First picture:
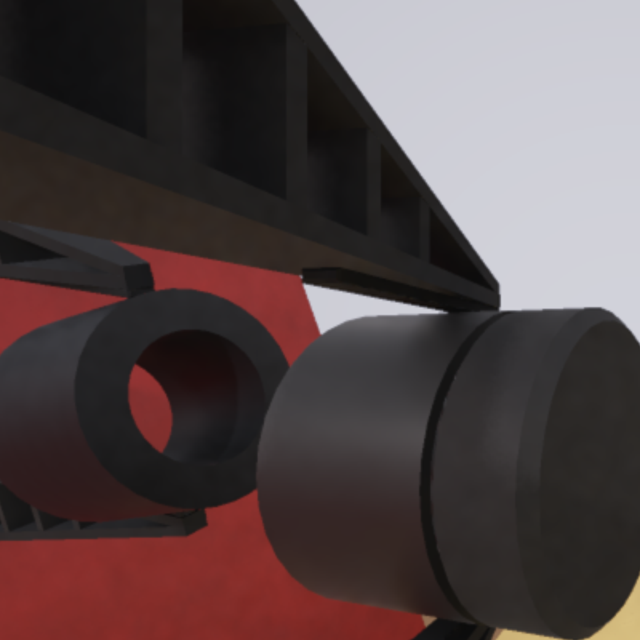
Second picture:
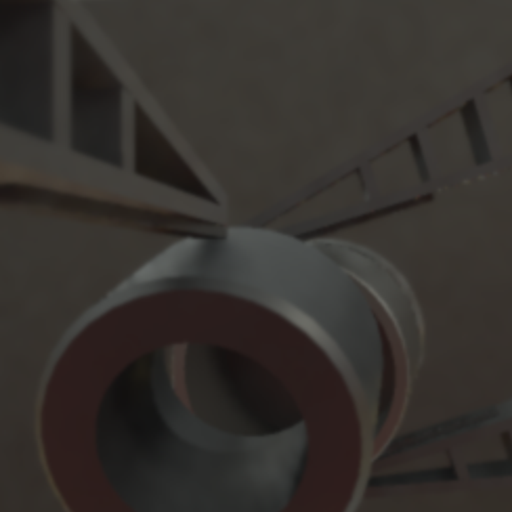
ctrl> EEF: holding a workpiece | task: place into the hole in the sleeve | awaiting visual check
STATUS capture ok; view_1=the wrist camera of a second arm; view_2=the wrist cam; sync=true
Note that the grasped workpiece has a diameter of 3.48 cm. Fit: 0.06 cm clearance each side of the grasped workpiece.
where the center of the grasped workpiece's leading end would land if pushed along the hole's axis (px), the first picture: [356, 400]
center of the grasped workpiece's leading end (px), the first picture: [203, 396]
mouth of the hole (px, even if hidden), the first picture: [381, 454]
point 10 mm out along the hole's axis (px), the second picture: [273, 389]

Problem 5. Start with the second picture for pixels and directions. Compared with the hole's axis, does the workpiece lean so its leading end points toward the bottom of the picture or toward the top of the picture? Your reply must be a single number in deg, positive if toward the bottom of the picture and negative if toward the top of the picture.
-9

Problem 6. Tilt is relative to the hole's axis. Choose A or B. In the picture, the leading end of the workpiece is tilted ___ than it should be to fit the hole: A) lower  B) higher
B
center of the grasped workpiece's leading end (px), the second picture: [248, 359]
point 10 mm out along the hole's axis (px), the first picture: [329, 451]

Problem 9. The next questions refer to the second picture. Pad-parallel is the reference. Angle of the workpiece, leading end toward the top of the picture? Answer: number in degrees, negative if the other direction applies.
16

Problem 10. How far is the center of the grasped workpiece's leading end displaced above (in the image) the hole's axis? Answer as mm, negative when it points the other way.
9.2

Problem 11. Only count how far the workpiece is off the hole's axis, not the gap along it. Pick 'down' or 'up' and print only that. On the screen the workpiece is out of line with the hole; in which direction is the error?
up
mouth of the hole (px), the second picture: [288, 374]

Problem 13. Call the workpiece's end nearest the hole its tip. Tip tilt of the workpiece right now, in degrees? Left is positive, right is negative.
+4°

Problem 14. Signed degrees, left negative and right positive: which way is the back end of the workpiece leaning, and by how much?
+4°
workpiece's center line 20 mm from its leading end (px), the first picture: [120, 414]
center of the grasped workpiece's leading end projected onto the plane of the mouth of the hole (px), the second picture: [300, 320]

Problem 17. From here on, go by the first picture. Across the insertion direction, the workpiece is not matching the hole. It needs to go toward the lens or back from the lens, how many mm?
Back from the lens, 5.8 mm.

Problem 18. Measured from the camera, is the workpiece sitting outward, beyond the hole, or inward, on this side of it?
Inward

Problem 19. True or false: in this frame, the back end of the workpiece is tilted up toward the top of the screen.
False
